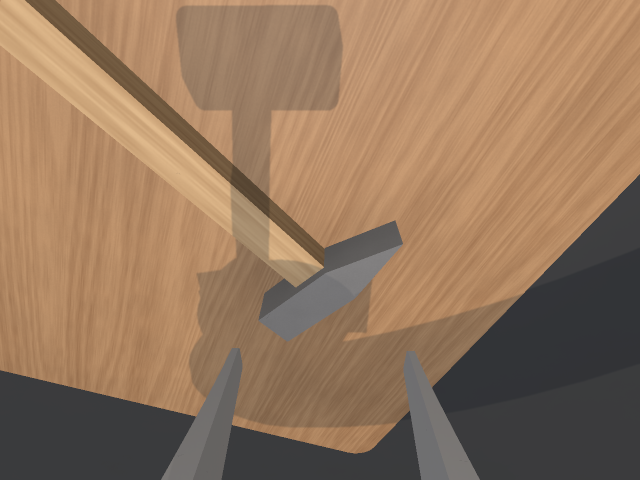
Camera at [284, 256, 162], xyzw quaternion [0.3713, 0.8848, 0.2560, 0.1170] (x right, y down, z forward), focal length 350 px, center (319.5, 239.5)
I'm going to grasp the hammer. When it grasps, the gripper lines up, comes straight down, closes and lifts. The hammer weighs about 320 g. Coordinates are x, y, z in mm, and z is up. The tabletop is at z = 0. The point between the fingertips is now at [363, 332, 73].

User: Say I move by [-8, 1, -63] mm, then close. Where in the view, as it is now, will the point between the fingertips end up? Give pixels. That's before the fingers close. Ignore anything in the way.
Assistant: [335, 253]

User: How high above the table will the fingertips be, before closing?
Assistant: 10 mm

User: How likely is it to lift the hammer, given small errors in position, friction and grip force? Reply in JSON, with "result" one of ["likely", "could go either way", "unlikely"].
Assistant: {"result": "unlikely"}
